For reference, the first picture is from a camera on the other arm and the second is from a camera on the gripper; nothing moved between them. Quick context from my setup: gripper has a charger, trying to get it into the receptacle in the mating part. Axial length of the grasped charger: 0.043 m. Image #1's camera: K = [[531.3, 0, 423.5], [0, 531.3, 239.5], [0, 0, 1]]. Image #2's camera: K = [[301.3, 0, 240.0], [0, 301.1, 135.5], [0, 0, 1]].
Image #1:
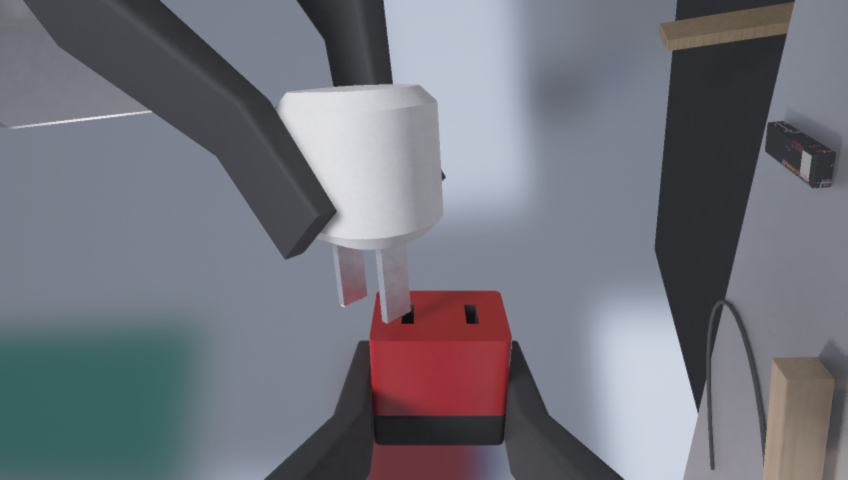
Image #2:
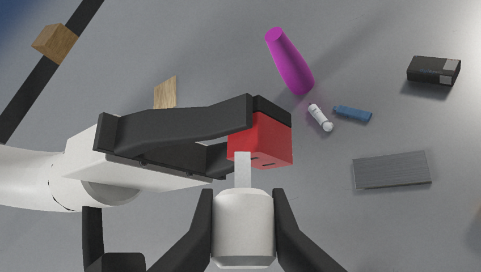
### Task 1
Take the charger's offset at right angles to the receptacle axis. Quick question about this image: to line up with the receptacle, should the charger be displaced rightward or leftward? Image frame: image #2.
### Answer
It should be displaced rightward.
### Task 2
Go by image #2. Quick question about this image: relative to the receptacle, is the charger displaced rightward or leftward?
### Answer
It's displaced leftward.
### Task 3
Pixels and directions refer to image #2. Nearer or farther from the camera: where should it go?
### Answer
farther
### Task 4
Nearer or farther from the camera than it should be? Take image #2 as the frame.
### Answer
nearer
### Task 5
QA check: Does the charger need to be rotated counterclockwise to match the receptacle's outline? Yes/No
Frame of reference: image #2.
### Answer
Yes
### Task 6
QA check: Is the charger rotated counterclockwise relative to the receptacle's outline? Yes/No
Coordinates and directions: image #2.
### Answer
No
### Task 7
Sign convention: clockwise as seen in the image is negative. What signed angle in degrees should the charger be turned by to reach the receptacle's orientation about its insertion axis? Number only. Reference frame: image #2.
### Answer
42.0
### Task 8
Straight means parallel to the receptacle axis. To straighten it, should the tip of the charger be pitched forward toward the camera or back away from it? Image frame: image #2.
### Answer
The tip should be pitched forward toward the camera.
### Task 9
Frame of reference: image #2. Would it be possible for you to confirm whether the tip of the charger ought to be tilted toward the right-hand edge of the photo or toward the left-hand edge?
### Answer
It ought to be tilted toward the right-hand edge.
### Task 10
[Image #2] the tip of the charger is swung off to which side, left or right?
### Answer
left
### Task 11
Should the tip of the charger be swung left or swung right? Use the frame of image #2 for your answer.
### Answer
It should be swung right.
